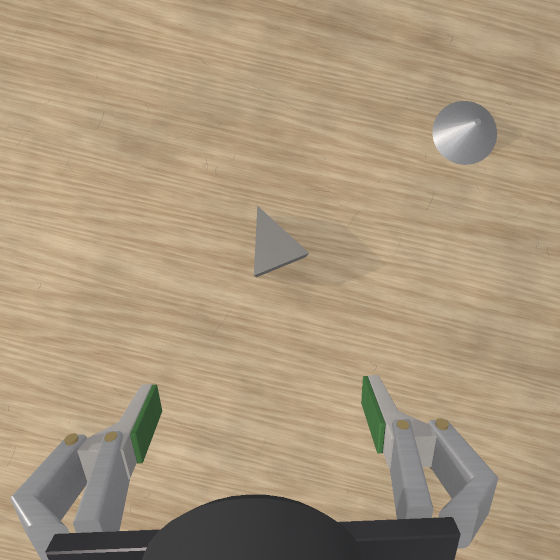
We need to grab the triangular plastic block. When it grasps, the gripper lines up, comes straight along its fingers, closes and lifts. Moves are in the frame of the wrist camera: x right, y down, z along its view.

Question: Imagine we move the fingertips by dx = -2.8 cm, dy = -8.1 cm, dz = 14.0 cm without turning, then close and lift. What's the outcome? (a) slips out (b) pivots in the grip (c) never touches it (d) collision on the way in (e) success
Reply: d

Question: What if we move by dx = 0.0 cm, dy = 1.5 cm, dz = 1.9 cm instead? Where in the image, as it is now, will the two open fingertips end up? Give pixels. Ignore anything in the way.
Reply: [171, 414] and [353, 406]

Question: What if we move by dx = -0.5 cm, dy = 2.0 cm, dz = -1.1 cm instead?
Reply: [139, 450] and [354, 441]

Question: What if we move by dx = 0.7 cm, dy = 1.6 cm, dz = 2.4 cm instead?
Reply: [188, 413] and [365, 406]

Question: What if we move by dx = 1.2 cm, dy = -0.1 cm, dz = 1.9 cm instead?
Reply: [195, 384] and [377, 377]

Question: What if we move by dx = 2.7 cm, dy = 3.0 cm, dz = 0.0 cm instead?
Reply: [216, 461] and [418, 453]

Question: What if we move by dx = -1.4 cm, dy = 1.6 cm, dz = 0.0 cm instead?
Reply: [130, 430] and [331, 422]

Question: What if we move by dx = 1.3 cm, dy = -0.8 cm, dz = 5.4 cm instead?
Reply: [209, 357] and [363, 351]

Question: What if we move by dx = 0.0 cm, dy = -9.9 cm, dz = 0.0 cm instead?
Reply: [160, 188] and [361, 181]
